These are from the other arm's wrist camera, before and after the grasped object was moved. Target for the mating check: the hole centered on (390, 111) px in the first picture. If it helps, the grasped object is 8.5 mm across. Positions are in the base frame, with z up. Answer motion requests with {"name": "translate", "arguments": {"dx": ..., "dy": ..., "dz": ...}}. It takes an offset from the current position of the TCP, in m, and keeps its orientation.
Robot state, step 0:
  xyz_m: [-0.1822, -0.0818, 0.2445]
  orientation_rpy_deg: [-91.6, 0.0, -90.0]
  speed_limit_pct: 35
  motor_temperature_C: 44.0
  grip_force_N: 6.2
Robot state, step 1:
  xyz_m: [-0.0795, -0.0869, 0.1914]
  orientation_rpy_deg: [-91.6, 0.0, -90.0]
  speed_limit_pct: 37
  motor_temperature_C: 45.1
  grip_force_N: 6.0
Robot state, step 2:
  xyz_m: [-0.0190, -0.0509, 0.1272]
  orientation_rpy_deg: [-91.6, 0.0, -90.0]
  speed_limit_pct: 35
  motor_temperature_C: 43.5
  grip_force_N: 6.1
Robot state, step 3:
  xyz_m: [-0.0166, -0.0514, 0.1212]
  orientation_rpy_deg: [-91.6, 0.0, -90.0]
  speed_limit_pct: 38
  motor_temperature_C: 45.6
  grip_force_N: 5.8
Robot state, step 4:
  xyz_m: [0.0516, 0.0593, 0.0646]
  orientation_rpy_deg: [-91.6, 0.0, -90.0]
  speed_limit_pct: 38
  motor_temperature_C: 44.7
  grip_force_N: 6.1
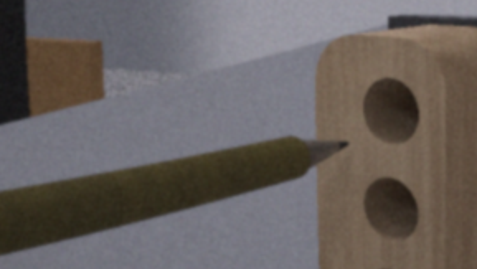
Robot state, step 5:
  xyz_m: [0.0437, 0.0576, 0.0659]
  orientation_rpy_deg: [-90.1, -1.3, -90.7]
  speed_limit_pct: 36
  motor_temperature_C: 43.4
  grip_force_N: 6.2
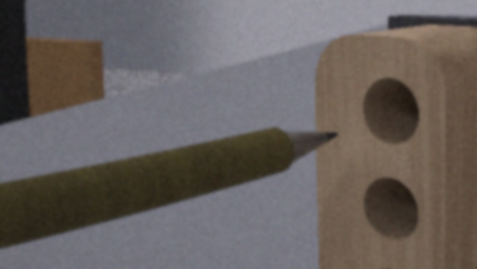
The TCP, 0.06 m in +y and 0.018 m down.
{"name": "translate", "arguments": {"dx": 0.0000, "dy": 0.0600, "dz": -0.0180}}
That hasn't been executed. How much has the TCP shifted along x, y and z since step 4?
[-0.0079, -0.0017, 0.0013]
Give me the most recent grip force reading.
6.2 N
